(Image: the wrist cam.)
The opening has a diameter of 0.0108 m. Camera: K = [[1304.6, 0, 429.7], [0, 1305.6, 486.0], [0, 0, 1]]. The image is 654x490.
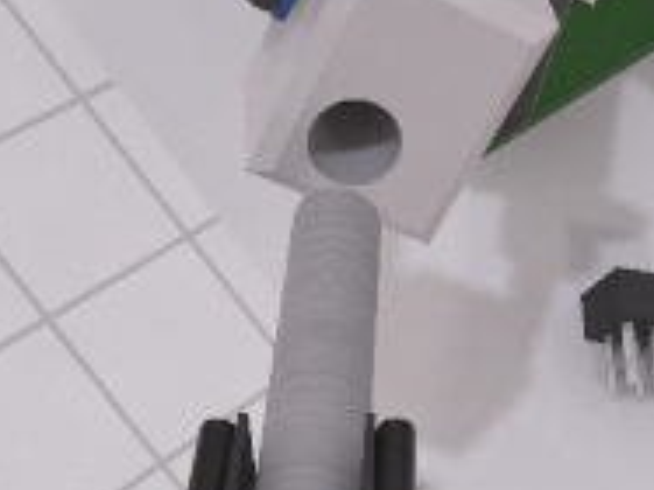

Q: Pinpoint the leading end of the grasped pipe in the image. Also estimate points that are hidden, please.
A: (336, 225)

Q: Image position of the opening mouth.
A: (354, 143)

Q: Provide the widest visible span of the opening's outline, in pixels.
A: 95

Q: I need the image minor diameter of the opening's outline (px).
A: 86

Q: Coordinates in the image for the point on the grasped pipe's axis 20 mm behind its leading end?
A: (325, 340)

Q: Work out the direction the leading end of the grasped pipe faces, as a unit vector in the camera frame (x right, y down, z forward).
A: [0.00, -0.68, 0.73]

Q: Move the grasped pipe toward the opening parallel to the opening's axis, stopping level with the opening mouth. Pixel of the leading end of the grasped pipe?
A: (329, 150)

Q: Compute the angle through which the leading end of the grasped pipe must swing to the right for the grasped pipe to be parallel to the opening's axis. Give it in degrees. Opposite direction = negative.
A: -6

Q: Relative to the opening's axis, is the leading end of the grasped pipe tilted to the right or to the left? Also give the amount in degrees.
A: 6° right

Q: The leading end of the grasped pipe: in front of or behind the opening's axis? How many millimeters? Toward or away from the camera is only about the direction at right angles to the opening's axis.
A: 0.5 mm behind
